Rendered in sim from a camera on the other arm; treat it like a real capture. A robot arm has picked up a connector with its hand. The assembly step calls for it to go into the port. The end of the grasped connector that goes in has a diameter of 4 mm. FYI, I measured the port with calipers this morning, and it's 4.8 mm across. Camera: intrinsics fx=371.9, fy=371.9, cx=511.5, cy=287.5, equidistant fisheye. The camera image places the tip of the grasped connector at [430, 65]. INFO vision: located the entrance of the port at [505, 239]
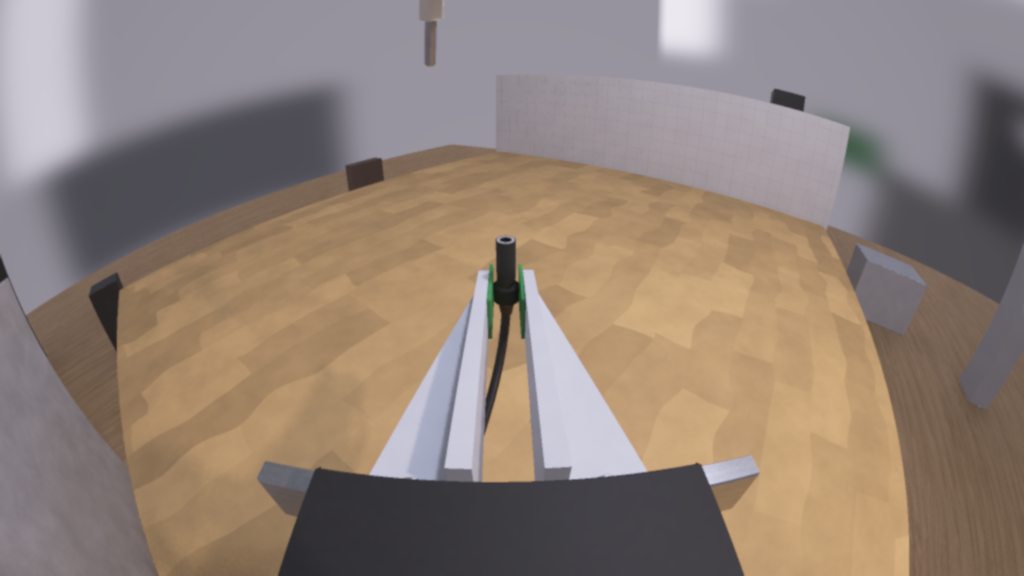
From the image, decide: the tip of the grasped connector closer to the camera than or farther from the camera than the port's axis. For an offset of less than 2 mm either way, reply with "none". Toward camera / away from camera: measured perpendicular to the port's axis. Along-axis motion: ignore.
Farther

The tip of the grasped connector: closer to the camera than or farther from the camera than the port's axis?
Farther

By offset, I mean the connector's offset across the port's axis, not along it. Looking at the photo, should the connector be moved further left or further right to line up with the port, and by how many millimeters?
Further right, 25.0 mm

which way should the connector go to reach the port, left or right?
right

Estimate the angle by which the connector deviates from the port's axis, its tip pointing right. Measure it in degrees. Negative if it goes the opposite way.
-4

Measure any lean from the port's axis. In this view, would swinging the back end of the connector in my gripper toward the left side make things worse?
No

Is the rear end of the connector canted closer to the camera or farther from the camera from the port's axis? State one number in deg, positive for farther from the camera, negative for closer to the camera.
-25

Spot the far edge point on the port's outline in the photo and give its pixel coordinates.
[505, 237]

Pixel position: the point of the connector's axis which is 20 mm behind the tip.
[431, 12]

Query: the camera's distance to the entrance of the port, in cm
14.0 cm

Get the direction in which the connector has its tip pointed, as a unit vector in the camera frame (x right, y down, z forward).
[-0.12, 0.54, 0.83]

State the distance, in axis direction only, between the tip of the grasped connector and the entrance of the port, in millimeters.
64.9 mm

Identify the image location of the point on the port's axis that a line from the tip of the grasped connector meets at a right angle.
[504, 60]

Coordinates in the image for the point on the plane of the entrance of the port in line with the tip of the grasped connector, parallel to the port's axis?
[440, 231]
